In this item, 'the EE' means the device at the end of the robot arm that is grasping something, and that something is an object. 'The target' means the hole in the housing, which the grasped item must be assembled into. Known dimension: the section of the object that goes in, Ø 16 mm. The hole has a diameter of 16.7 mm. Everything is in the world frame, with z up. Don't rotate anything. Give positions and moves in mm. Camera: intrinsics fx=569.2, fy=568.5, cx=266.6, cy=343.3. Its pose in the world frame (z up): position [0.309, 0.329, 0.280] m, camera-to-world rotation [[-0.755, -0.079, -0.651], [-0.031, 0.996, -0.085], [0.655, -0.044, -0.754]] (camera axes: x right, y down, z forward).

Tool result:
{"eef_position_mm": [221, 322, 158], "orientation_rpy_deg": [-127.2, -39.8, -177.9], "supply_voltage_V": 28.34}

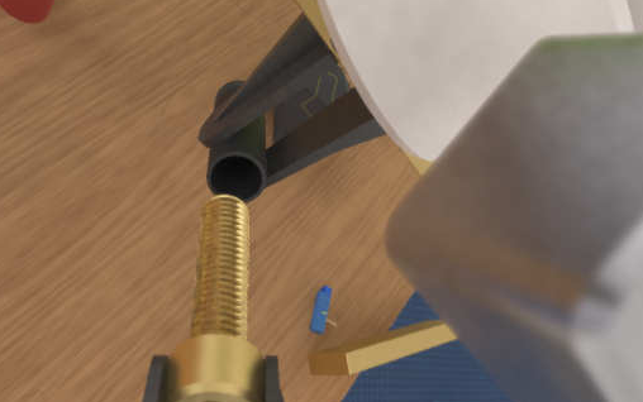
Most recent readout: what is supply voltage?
28.34 V

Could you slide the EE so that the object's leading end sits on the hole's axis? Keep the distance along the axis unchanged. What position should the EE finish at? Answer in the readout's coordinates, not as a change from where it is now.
[223, 316, 166]
